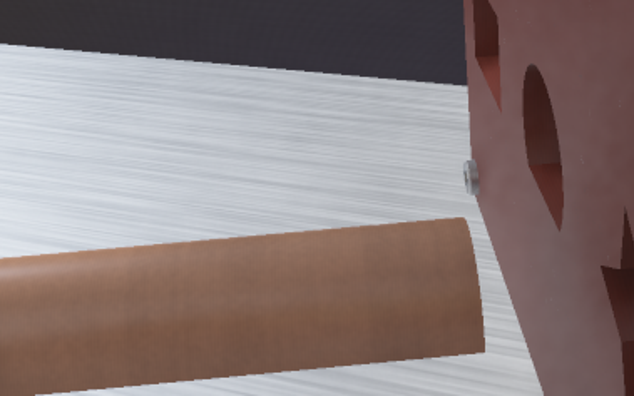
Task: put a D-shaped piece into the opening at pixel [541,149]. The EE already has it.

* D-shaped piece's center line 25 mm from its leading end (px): (257, 317)

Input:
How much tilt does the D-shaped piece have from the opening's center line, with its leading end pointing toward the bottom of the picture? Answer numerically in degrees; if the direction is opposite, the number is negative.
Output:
1

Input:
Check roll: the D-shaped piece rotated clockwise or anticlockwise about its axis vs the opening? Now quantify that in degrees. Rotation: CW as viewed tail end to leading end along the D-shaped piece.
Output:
31 deg anticlockwise
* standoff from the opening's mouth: 11 mm
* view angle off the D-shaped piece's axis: 84 deg
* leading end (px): (471, 297)
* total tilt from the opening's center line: 1 deg
